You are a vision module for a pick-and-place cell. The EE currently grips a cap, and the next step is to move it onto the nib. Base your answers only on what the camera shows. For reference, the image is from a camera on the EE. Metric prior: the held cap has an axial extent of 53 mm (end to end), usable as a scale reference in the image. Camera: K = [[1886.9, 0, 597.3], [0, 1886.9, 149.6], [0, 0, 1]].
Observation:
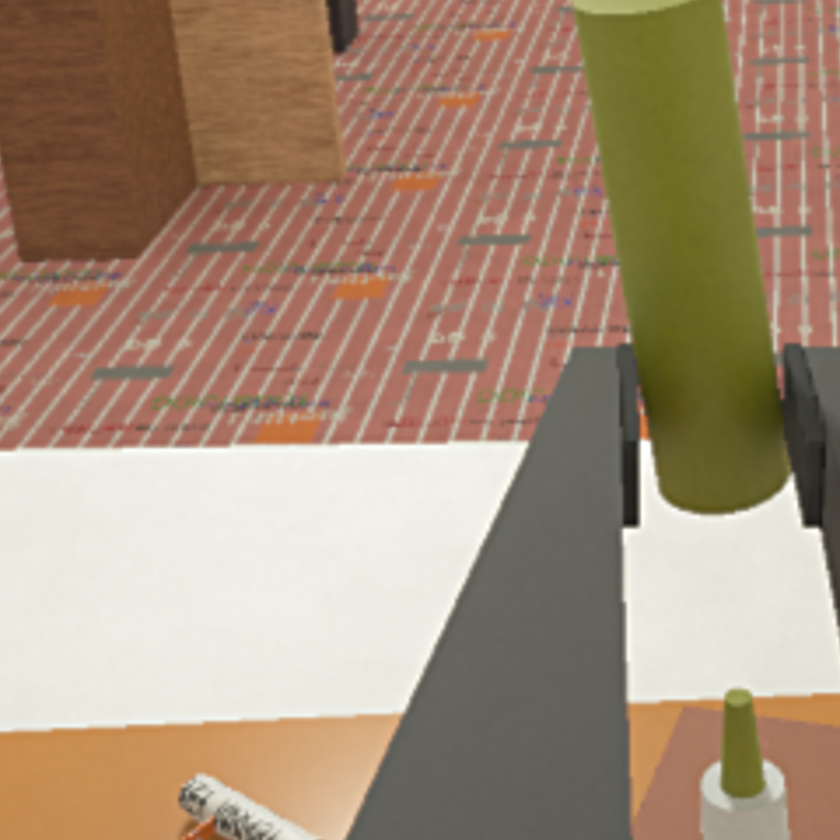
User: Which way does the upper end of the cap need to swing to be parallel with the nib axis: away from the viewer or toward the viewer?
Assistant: away

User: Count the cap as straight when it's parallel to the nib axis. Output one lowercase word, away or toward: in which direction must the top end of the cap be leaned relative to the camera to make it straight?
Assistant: away

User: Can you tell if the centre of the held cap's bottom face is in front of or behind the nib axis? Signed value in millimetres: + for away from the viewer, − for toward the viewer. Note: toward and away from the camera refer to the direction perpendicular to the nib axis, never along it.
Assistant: 4.7

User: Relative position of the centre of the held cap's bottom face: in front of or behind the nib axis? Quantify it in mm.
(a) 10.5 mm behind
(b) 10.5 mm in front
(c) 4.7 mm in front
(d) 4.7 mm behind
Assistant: d

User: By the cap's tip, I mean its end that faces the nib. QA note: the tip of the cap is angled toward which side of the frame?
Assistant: Right

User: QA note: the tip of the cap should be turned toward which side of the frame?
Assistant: Left

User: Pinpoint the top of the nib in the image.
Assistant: x=738, y=696

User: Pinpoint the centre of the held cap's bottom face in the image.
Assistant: x=724, y=479

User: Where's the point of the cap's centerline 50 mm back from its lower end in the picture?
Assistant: x=650, y=19

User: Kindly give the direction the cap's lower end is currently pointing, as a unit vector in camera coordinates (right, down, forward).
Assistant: [0.16, 0.92, 0.36]

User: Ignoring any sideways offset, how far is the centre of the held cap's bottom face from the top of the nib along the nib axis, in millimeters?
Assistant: 23.0 mm

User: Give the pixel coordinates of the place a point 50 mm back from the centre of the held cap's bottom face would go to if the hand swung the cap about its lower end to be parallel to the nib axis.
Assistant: x=698, y=10

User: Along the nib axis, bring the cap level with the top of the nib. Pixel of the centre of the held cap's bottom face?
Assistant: x=734, y=669
